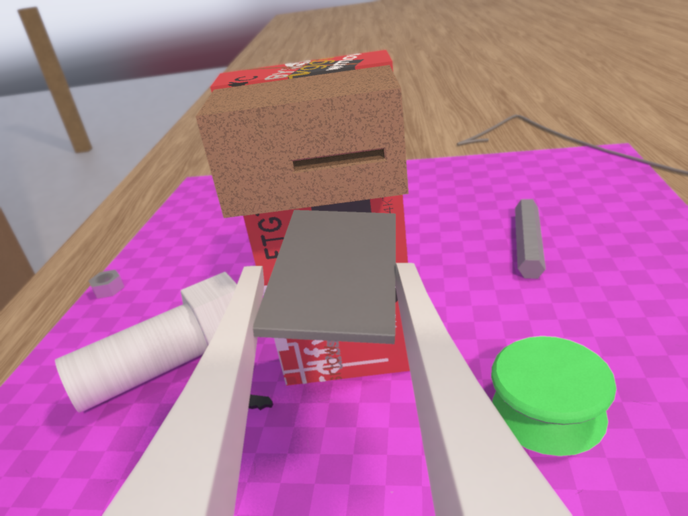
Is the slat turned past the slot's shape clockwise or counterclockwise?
clockwise

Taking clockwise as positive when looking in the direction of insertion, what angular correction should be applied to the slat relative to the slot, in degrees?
-7°

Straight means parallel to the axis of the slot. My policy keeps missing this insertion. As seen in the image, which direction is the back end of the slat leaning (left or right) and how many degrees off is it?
Left, 7 degrees

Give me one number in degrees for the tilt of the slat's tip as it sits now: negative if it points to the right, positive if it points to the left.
-7°

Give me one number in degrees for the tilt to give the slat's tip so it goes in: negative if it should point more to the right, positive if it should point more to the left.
+7°

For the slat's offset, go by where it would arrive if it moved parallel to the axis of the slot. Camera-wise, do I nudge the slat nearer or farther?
nearer

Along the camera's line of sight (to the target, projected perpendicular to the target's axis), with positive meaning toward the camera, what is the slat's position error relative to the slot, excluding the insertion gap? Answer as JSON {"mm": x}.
{"mm": -6.1}

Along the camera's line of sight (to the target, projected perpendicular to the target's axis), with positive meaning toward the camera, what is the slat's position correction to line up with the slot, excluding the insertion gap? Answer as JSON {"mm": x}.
{"mm": 6.1}
